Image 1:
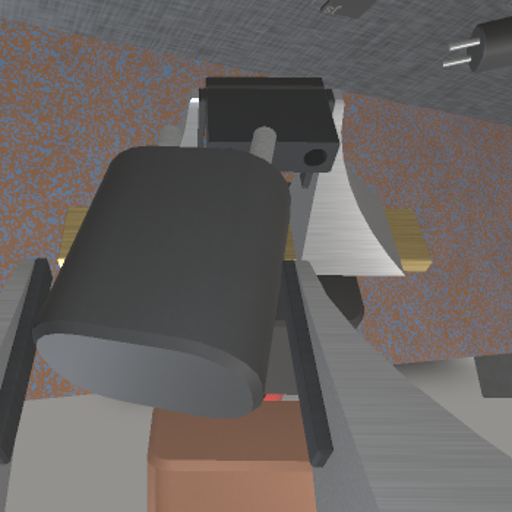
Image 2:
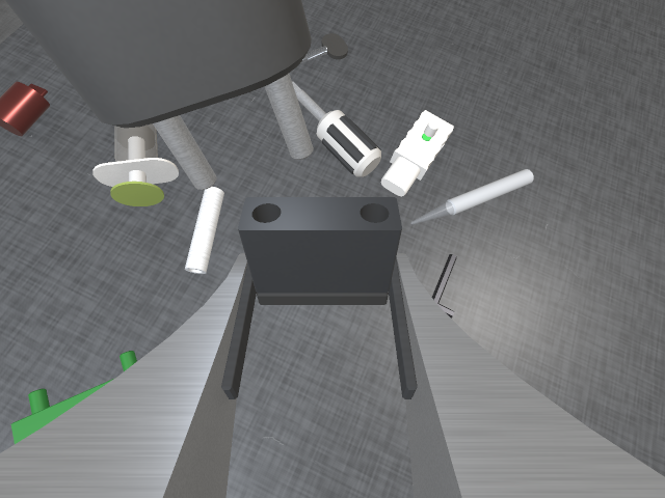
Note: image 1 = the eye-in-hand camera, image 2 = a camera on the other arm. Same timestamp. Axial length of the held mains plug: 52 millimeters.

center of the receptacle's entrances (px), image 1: (271, 157)
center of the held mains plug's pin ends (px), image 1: (217, 132)
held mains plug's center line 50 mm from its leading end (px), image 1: (147, 363)
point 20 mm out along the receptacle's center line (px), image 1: (282, 229)
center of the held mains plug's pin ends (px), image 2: (254, 169)
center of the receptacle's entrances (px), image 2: (320, 212)
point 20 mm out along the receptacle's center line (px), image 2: (316, 101)
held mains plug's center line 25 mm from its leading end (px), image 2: (181, 19)
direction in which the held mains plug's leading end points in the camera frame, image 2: [0.24, 0.65, 0.72]
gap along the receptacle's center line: 2.8 mm
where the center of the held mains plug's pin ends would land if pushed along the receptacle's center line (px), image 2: (257, 181)
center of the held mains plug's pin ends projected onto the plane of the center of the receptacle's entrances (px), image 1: (216, 123)

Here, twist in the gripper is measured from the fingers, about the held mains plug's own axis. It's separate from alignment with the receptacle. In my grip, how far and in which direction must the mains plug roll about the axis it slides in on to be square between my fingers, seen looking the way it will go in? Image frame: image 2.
10° clockwise

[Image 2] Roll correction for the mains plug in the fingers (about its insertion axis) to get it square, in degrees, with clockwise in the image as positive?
10°

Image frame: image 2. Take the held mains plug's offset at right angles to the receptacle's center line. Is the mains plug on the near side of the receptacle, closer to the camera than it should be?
No

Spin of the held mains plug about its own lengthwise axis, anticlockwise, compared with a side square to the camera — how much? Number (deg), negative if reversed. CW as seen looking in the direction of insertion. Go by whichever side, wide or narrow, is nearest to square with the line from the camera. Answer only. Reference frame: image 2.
-13

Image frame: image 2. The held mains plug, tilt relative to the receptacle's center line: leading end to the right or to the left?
right

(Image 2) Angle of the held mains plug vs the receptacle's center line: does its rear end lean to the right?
no

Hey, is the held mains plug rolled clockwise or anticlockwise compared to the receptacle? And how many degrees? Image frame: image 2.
anticlockwise, 10°
